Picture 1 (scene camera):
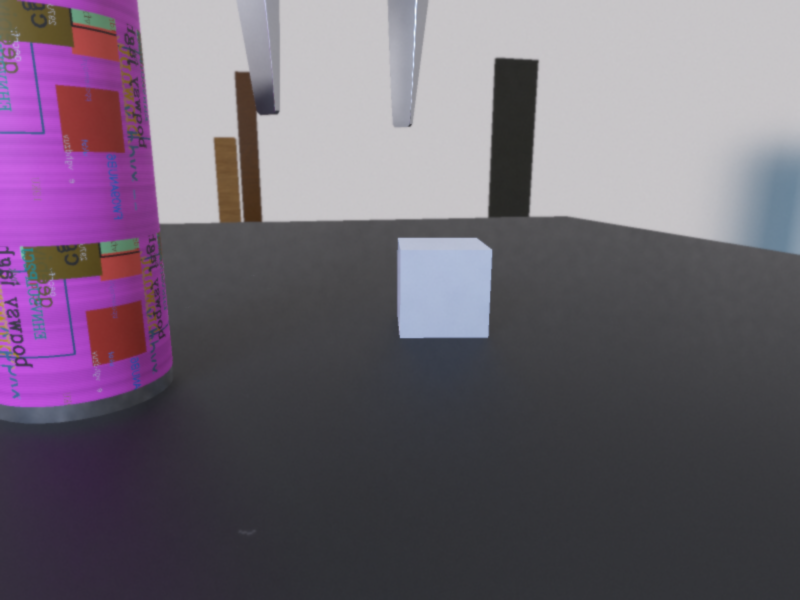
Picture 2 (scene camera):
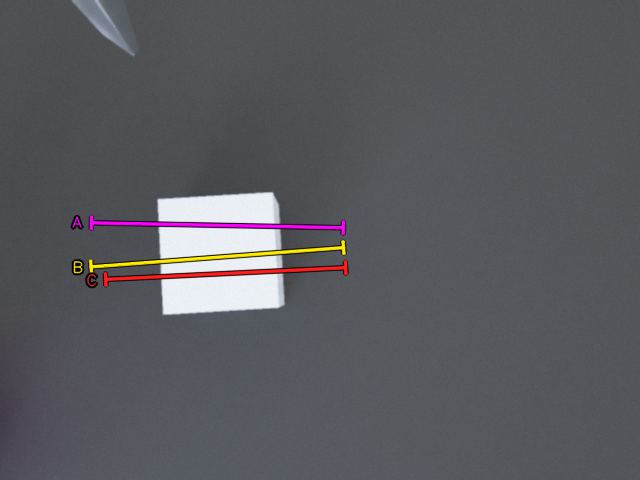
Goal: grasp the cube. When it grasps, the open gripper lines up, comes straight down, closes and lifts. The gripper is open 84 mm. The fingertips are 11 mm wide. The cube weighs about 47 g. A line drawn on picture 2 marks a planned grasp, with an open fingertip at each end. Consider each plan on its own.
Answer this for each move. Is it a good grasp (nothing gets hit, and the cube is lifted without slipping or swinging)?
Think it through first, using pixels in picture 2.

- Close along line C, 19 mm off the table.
Open fingertips: [105, 279] and [345, 267]
Way in: clear.
The fingers overlap it by 18 mm from their tips.
Width at the pads: 37 mm
Once gripped, the pads press on it head-on.
Weight: about 47 g
Center of mass: [225, 255], 6 mm horizontally from the middle of where it's gripped
The pads can hold that.
Answer: Yes

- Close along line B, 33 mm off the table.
Open fingertips: [91, 266] and [343, 247]
Way in: clear.
The fingers overlap it by 5 mm from their tips.
Width at the pads: 36 mm
Once gripped, the pads press on it head-on.
Weight: about 47 g
Center of mass: [225, 255], 1 mm horizontally from the middle of where it's gripped
The pads can hold that.
Answer: Yes
